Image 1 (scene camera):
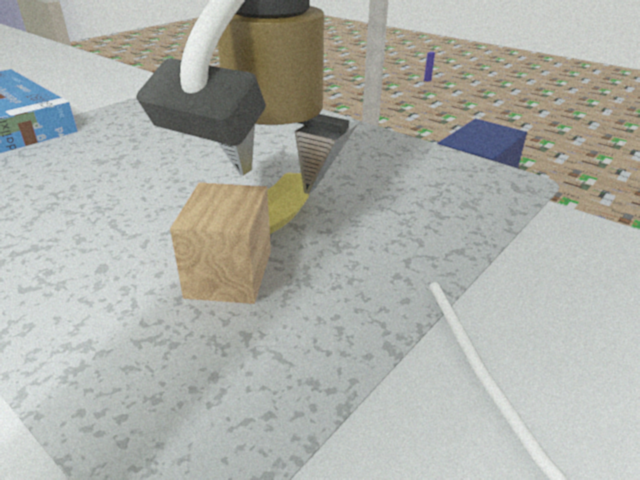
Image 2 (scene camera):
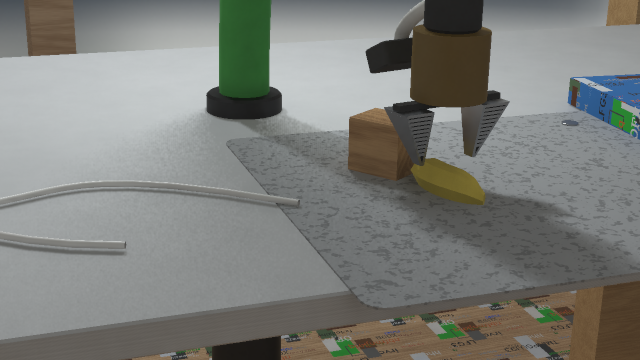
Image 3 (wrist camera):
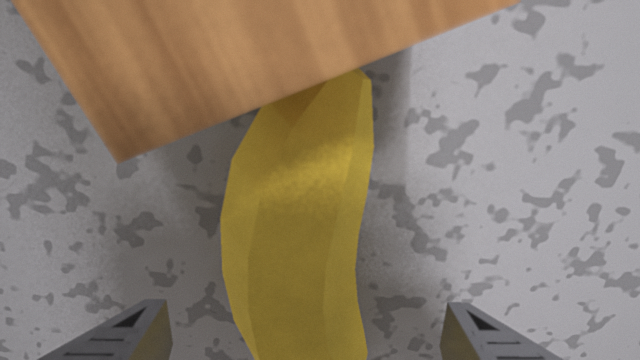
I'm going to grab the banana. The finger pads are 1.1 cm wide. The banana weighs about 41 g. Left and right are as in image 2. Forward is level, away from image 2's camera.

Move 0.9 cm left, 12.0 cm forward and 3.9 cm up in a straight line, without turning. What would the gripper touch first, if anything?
The block
